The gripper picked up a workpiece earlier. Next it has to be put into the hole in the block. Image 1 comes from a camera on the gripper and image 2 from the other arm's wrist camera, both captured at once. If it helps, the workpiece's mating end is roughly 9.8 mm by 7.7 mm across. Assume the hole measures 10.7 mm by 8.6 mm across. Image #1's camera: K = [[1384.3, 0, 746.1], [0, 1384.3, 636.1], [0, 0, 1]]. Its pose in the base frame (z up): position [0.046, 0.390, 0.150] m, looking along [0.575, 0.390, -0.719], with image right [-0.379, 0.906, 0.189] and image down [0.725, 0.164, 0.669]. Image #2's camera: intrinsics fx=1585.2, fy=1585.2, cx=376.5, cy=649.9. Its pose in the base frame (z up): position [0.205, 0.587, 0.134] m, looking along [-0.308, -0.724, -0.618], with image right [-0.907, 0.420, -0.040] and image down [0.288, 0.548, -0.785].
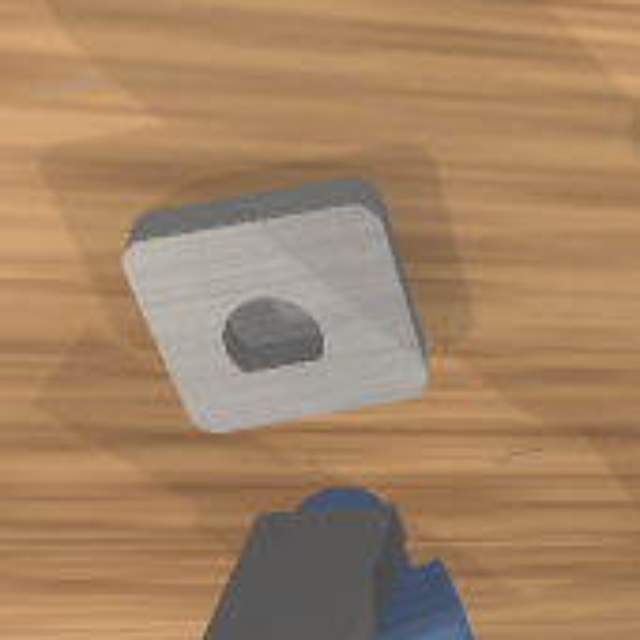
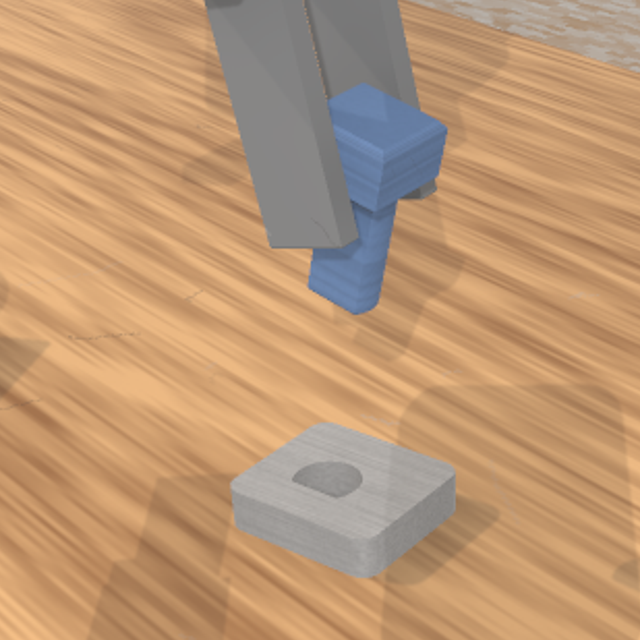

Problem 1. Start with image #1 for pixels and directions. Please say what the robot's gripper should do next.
Tilt the workpiece's back end 13° to the left and 6° away from the viewer, pivoting on its tip. Shift the workpiece 0.0076 m to the left. Then guide it straight in.
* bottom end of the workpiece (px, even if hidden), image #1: [338, 527]
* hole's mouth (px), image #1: [273, 341]
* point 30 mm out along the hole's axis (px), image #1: [256, 503]
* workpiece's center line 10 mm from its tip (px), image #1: [362, 587]
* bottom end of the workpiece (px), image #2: [342, 296]
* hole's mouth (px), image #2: [327, 479]
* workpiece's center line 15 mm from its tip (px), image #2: [359, 197]
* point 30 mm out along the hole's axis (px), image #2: [314, 296]
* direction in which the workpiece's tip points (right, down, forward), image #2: [-0.16, 0.68, 0.71]
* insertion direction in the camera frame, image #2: [0.04, 0.79, 0.62]
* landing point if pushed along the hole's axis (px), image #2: [354, 501]
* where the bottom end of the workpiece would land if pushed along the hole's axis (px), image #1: [345, 349]
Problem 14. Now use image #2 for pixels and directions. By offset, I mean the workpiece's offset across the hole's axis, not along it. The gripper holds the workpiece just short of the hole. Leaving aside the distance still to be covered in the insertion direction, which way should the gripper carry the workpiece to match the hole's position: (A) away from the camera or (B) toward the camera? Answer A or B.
A
